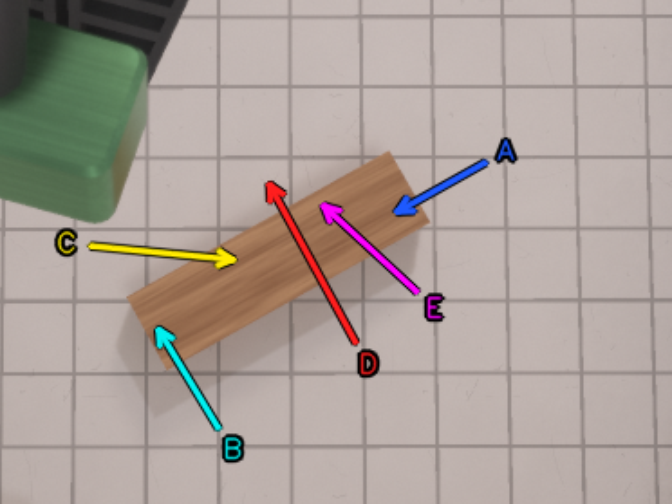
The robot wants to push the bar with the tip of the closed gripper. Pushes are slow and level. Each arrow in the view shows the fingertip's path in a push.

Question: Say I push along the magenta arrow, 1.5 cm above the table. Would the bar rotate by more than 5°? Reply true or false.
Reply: true
